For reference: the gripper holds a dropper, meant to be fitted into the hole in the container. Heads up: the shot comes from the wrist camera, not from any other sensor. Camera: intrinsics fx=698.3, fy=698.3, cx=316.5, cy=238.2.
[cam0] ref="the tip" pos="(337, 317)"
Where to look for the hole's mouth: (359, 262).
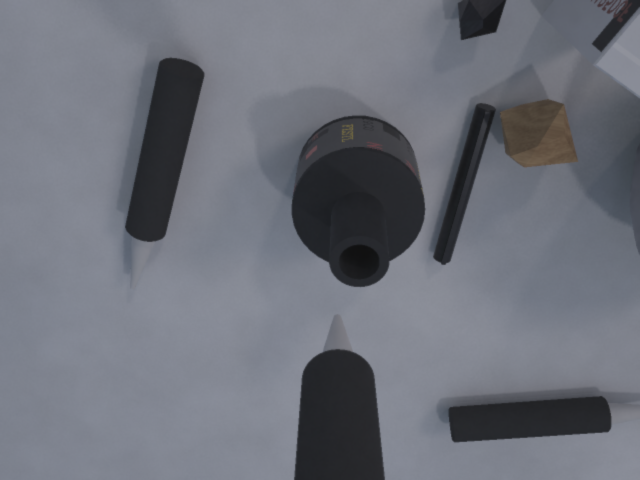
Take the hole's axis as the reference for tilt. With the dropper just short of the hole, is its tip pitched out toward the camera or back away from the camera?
Back away from the camera
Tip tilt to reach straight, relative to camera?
9° toward the camera.
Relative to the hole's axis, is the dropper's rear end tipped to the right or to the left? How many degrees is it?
right, 1 degree
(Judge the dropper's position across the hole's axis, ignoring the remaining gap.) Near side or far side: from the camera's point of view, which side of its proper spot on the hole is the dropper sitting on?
Near side
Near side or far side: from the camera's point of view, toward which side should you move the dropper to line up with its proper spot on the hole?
Far side
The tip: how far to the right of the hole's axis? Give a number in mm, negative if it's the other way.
-6.9
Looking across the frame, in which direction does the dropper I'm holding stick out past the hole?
To the left.
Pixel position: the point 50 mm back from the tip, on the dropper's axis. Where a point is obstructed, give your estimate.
(338, 421)
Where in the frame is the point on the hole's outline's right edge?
(379, 262)
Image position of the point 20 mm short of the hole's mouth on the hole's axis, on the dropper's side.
(360, 295)
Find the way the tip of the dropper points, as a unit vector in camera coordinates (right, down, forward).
[0.02, -0.36, 0.93]
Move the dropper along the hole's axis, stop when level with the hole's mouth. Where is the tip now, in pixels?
(339, 247)
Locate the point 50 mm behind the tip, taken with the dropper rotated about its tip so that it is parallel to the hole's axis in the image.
(334, 448)
